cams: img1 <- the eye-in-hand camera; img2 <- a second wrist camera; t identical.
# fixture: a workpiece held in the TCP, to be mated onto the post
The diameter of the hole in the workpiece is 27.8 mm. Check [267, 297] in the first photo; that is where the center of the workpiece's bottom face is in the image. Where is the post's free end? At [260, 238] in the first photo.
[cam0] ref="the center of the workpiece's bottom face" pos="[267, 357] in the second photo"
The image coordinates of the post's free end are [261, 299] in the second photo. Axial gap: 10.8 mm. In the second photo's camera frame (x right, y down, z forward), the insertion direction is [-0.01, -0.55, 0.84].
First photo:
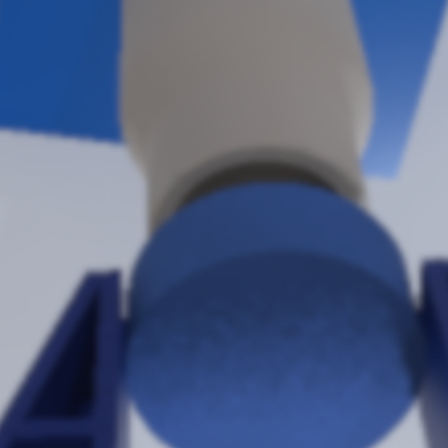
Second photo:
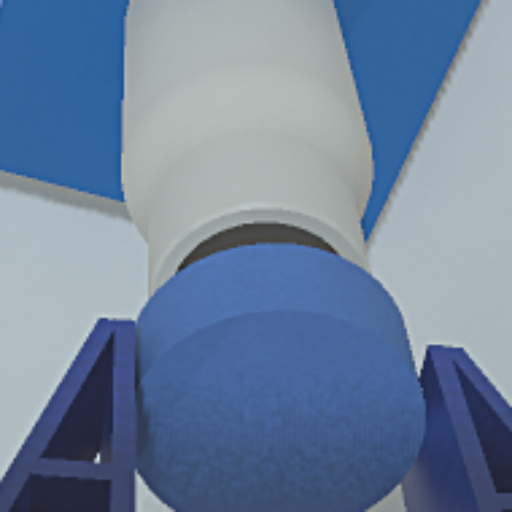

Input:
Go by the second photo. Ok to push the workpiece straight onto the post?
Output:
Yes. It's lined up and straight, so guide it straight on.
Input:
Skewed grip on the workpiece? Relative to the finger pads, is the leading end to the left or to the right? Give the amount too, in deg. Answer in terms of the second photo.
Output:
0 deg
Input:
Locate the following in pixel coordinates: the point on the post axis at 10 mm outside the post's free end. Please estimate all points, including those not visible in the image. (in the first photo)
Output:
[266, 292]
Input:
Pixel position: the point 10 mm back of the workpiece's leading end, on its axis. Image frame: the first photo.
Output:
[274, 358]
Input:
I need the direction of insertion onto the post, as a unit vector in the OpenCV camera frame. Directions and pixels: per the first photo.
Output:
[-0.01, -0.55, 0.84]
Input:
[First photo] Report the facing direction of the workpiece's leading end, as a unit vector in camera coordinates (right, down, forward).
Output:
[-0.01, -0.55, 0.84]
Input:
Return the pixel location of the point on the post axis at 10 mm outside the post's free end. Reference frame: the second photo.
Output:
[267, 353]
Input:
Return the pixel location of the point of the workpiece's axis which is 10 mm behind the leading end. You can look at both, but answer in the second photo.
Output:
[274, 418]
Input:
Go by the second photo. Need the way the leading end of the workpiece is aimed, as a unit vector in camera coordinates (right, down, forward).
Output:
[-0.01, -0.55, 0.84]
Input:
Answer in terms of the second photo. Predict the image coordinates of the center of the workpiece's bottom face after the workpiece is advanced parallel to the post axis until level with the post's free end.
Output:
[260, 299]
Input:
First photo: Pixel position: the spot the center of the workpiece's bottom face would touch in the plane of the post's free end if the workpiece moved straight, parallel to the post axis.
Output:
[260, 238]
